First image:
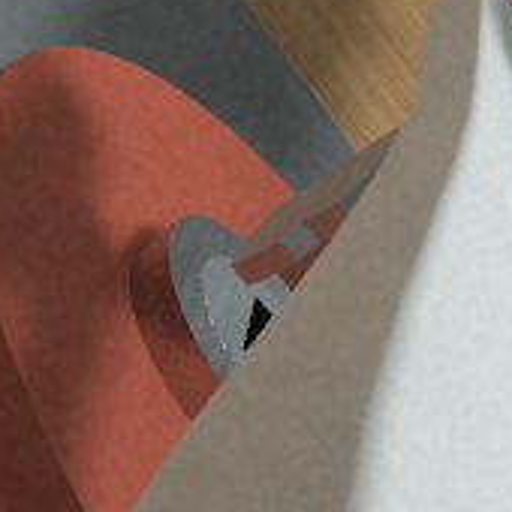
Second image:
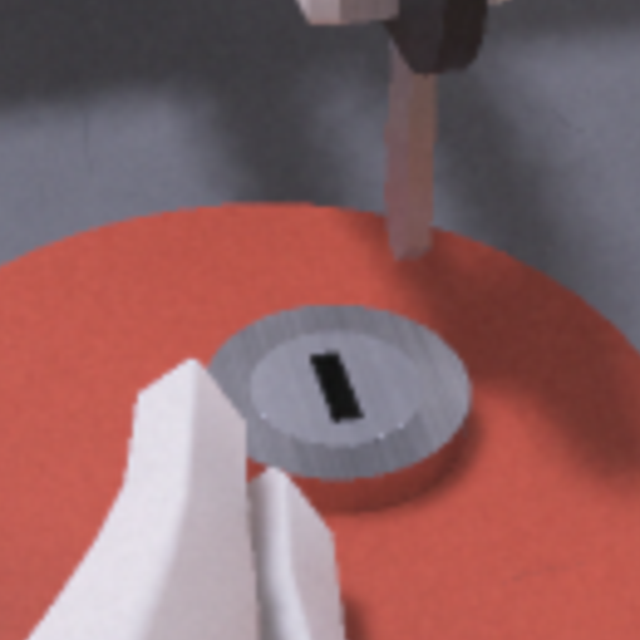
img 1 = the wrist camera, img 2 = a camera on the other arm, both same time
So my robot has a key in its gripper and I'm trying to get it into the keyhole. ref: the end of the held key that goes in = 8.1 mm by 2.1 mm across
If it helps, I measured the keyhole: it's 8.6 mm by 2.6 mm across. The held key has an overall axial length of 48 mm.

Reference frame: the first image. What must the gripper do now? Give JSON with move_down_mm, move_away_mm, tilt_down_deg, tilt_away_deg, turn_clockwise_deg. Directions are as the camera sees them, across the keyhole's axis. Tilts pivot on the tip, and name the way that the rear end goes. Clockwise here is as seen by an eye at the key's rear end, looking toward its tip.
{"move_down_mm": 4.8, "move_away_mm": 11.0, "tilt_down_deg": -1, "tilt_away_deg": 2, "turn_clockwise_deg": 0}
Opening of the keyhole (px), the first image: (259, 333)
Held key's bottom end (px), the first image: (241, 267)
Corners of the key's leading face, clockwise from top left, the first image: (235, 249), (252, 270), (248, 286), (230, 265)
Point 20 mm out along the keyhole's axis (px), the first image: (464, 192)
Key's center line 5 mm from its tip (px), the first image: (296, 231)
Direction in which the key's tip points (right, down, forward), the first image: [-0.81, 0.56, 0.18]
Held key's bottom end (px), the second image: (404, 250)
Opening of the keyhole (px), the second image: (335, 386)
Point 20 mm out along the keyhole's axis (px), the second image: (337, 185)
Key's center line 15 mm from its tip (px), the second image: (408, 95)
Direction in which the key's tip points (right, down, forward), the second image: [0.04, 0.80, 0.59]
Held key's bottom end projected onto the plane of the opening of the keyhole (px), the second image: (402, 307)
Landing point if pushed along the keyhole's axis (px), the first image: (176, 312)
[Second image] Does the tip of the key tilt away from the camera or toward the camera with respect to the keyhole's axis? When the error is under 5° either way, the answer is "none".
none
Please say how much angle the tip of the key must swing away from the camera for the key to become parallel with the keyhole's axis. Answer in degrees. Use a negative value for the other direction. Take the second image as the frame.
2.0
